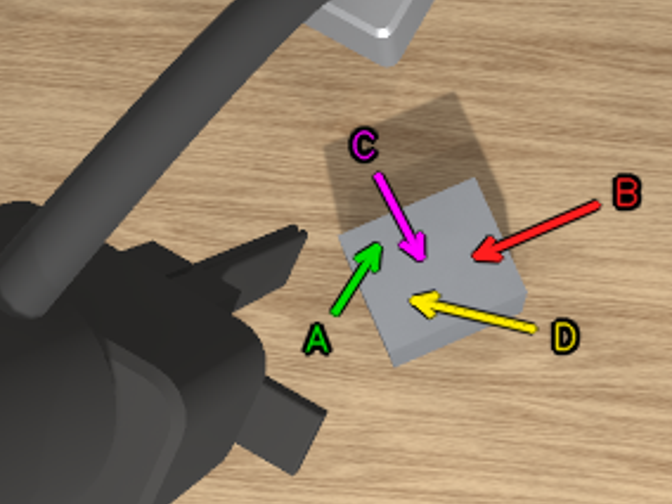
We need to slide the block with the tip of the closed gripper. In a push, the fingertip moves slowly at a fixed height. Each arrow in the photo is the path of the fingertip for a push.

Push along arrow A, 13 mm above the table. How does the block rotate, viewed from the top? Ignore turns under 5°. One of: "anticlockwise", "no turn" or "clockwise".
clockwise
